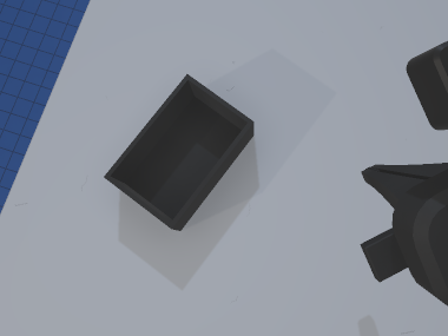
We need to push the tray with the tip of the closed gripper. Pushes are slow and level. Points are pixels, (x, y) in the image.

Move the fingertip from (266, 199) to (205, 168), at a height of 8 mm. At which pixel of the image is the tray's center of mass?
(184, 155)

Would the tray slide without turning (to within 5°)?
Yes
